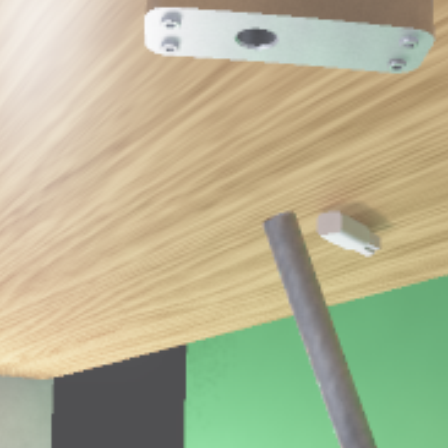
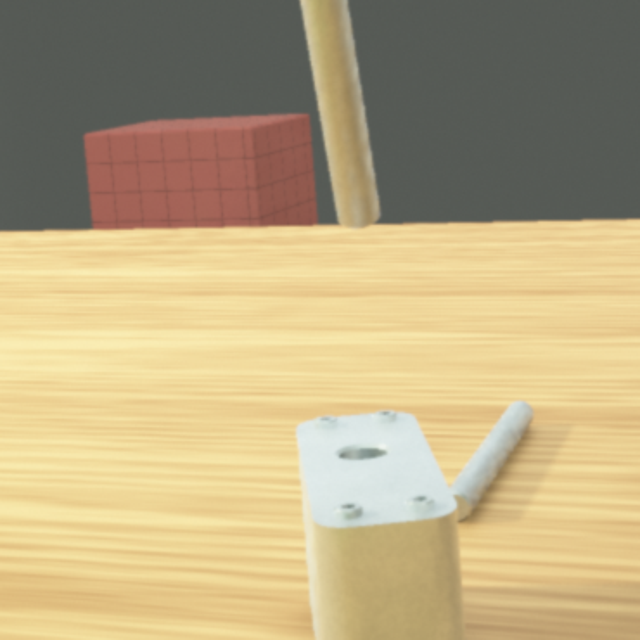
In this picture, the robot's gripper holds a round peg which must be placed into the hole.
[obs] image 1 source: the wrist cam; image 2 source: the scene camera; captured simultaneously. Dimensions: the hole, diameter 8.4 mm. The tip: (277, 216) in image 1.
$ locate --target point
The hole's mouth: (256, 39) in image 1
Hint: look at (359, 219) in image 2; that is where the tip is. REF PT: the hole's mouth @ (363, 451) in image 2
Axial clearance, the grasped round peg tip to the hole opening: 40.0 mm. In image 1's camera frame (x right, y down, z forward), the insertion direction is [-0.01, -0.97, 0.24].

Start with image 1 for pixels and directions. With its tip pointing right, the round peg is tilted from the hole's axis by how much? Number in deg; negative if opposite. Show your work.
Tip at (277, 216)
30 mm back along its center line: (327, 360)
If it were straight, that would be at (275, 367)
The difference has a component of 53.6 px right
At about 5.18 px/mm, that's 53.6 / 5.18 = 10.3 mm
Its back end leans asin(10.3 / 30) = 20° that way, so its tip points left
Answer: -20
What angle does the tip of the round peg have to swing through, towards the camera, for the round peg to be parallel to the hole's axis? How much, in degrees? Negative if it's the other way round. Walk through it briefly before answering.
If it were straight, the round peg would be seen about 73° from end-on
It's seen about 82° from end-on
Its back end leans 82 - 73 = 9° away from the camera, so its tip points towards the camera
Answer: -9
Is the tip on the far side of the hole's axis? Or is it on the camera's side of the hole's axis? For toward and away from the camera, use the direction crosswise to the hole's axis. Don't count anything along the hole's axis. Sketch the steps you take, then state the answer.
Image 1: tip at (277, 216), hole at (256, 39)
Image 2: tip at (359, 219), hole at (363, 451)
Let g be the gap along the axis, d the offset away from image 1's camera, and s the offset to the right in image 1
s ≈ 5.8 mm
In image 1 it looks 34.5 mm out along the axis: 0.88 g + 0.48 d - 0.01 s = 34.5
In image 2 it looks 2.3 mm across the axis (right is positive): -0.99 d + 0.16 s = 2.3
Solving: g = 40.0 mm, d = -1.4 mm
Answer: Camera's side
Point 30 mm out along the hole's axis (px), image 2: (349, 276)
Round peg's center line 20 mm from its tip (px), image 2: (341, 108)
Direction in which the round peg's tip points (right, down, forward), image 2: [0.13, 0.86, 0.49]
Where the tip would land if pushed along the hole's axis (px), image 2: (377, 459)
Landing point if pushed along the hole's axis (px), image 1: (283, 37)
